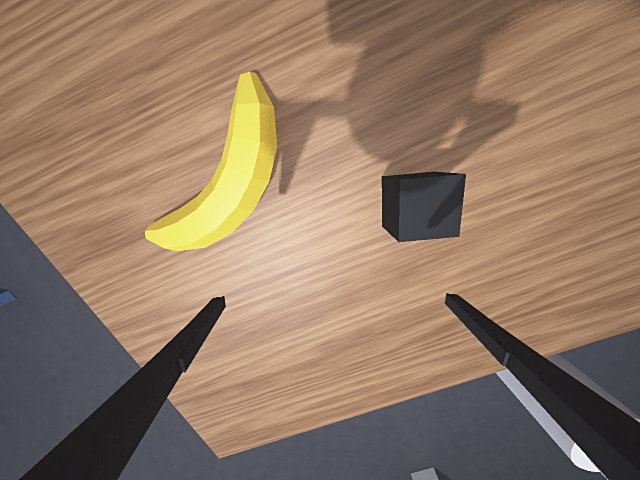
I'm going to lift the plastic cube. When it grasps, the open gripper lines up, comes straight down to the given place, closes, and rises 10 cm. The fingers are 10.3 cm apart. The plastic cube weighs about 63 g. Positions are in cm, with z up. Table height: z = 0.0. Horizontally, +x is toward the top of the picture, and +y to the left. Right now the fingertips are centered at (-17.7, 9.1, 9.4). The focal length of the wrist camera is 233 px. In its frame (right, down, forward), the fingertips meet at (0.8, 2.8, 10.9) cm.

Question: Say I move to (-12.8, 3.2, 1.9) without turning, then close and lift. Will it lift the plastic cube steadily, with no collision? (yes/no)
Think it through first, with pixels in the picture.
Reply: Open fingertips: (338, 181) and (480, 181)
Their height above the table: 1.9 cm
Way in: clear.
The fingers overlap it by 2.3 cm from their tips.
Width at the pads: 4.1 cm
Once gripped, the pads press on it about 5° from head-on.
Weight: about 63 g
Center of mass: (417, 204), 1.7 cm horizontally from the middle of where it's gripped
The pads can hold that.
Answer: yes

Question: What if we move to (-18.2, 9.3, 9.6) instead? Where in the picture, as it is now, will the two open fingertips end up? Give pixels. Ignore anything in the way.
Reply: (220, 312) and (438, 309)

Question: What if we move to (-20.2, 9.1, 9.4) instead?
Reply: (232, 344) and (436, 340)

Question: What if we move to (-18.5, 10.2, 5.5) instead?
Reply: (231, 277) and (392, 275)

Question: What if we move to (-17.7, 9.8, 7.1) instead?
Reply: (226, 277) and (410, 275)

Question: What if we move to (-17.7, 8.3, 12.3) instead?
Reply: (219, 347) and (509, 341)

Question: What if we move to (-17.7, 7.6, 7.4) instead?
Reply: (265, 279) and (450, 277)

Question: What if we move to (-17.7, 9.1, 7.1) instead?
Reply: (240, 277) and (422, 274)
